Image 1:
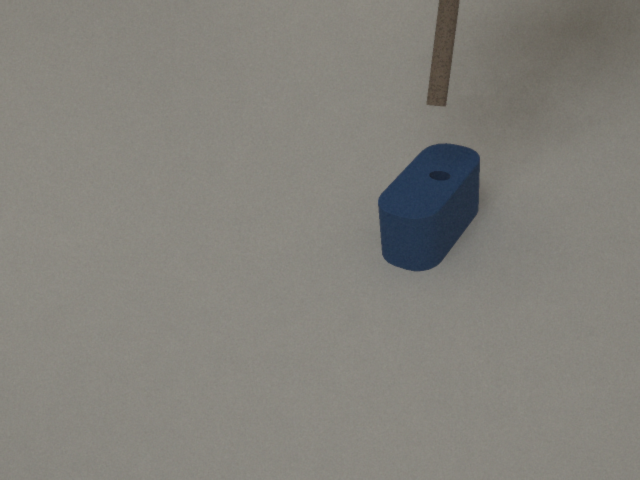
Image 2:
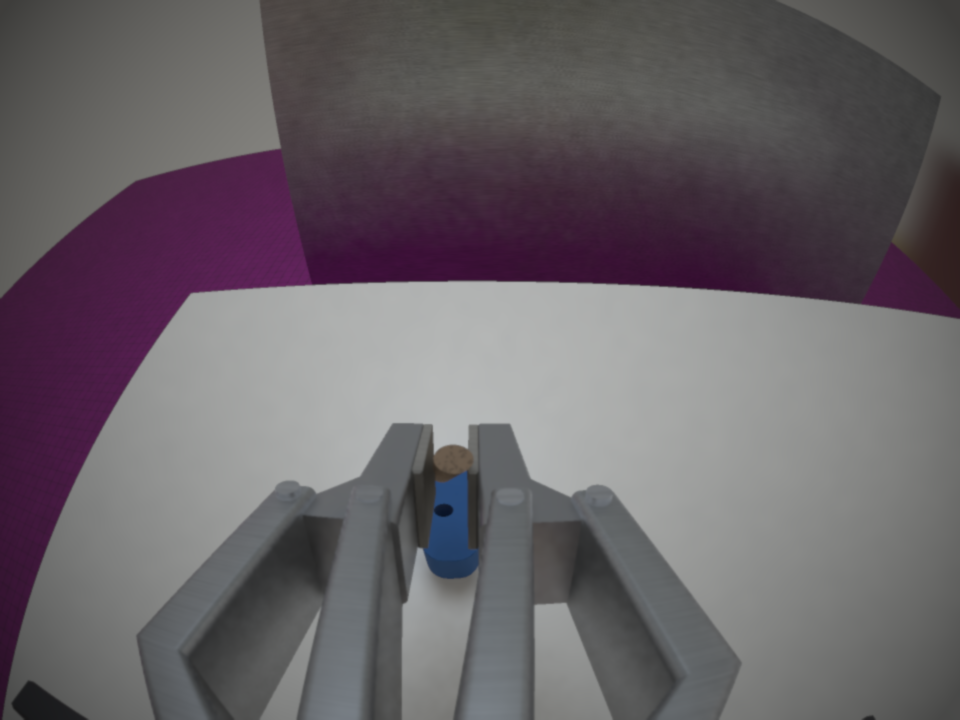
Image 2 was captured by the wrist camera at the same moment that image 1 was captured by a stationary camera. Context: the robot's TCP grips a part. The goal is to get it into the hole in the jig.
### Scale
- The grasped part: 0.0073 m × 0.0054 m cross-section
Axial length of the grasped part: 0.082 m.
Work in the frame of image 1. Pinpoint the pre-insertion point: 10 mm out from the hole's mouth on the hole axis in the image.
[439, 153]

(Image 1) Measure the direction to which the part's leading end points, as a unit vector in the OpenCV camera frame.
[-0.09, 0.98, 0.20]

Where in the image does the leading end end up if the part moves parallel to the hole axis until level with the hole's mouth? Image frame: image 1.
[437, 175]

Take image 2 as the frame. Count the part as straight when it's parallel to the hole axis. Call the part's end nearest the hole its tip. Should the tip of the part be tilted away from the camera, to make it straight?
No

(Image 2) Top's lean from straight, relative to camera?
29° toward the camera.

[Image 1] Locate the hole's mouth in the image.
[439, 175]

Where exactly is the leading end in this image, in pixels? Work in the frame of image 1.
[436, 105]

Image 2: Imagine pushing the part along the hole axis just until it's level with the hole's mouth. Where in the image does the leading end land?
[446, 509]

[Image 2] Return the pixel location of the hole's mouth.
[443, 510]

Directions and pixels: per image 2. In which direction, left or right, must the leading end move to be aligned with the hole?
Left

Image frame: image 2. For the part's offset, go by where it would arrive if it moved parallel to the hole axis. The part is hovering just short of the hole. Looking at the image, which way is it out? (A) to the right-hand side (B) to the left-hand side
A

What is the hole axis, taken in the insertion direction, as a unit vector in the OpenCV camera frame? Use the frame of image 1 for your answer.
[0.12, 0.78, 0.61]

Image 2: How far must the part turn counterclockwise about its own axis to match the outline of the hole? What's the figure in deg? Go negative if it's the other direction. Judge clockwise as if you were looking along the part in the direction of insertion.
3

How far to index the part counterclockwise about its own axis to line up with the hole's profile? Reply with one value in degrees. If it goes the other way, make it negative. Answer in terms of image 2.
3

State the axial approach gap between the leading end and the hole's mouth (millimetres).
29.3 mm

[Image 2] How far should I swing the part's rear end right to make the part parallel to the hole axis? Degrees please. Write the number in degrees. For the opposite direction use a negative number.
-2

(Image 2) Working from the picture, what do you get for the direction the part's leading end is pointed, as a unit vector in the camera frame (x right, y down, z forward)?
[-0.10, 0.30, 0.95]

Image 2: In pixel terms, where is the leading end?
[441, 475]

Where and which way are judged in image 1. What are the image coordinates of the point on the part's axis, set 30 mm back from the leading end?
[447, 17]

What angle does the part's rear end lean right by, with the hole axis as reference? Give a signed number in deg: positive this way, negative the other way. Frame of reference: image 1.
8

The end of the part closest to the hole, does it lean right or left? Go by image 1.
It leans left.
